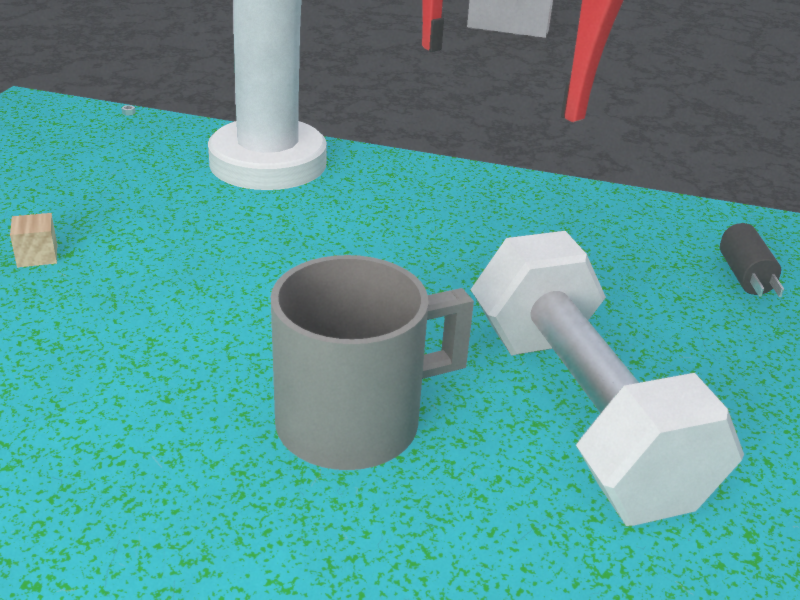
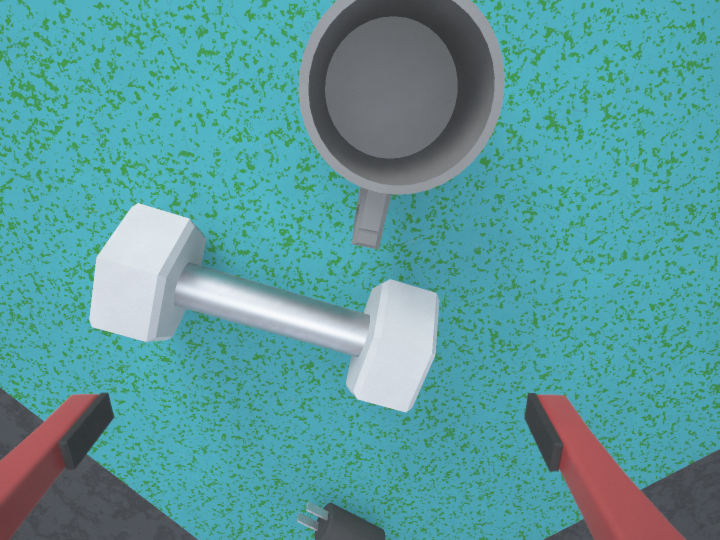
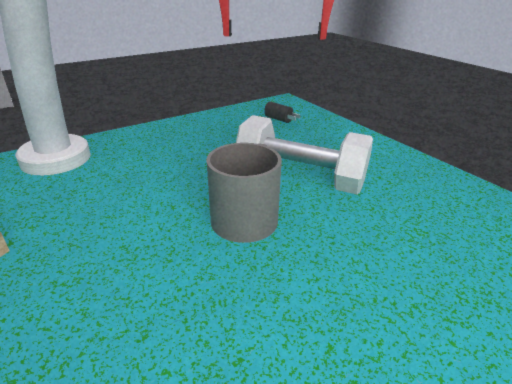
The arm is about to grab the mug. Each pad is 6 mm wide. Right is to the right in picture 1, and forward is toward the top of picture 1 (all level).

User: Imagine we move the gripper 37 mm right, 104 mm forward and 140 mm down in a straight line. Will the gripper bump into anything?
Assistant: Yes.
